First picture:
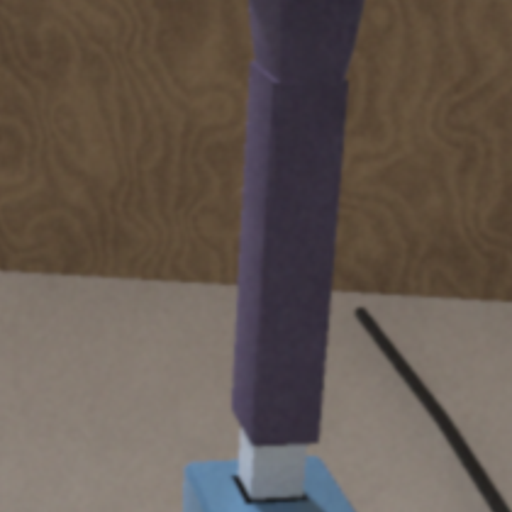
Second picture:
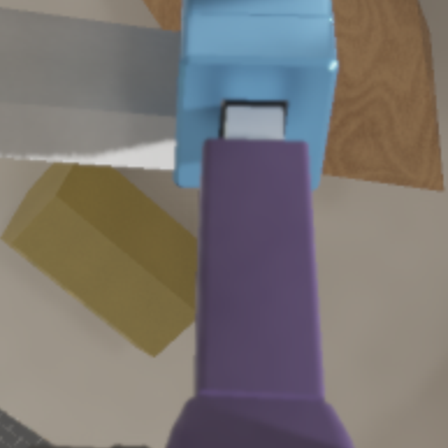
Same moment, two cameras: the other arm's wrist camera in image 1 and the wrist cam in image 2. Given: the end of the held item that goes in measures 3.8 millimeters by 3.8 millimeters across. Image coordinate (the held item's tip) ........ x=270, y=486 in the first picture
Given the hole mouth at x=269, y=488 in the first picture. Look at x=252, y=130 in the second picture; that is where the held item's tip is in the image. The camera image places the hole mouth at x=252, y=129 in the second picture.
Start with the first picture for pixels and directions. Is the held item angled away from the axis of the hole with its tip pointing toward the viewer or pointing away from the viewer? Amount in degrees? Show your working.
Tip at x=270, y=486
30 mm back along its center line: x=299, y=57
If it were straight, that would be at x=299, y=57
The difference has a component of 0.0 px toward the viewer
At about 2.99 px/mm, that's 0.0 / 2.99 = 0.0 mm
Its rear end leans asin(0.0 / 30) = 0° that way
Answer: 0°
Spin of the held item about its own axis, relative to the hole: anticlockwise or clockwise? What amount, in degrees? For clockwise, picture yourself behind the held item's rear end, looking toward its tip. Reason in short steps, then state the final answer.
Across its tip, its midline runs from x=244, y=487 to x=295, y=484
Matched to the hole, that would run from x=244, y=487 to x=295, y=484
So it's rolled about 0°
Answer: 0°
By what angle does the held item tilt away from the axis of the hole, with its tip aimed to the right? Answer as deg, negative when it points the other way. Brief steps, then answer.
Tip at x=270, y=486
30 mm back along its center line: x=299, y=57
If it were straight, that would be at x=299, y=57
The difference has a component of 0.0 px to the right
At about 16.04 px/mm, that's 0.0 / 16.04 = 0.0 mm
Its rear end leans asin(0.0 / 30) = 0° that way
Answer: 0
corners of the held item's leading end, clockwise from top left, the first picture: x=238, y=476, x=289, y=473, x=302, y=496, x=250, y=499
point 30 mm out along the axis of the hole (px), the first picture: x=299, y=59
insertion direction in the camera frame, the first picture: [-0.01, 0.91, 0.42]
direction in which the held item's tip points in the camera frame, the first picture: [-0.01, 0.91, 0.42]
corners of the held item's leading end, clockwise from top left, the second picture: x=227, y=105, x=282, y=107, x=276, y=154, x=222, y=153
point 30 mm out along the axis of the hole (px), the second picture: x=257, y=433
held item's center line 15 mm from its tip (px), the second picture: x=254, y=264
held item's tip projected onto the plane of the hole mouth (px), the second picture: x=252, y=129
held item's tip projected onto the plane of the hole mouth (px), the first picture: x=269, y=488
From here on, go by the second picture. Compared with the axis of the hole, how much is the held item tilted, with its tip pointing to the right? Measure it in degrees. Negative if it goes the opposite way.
0
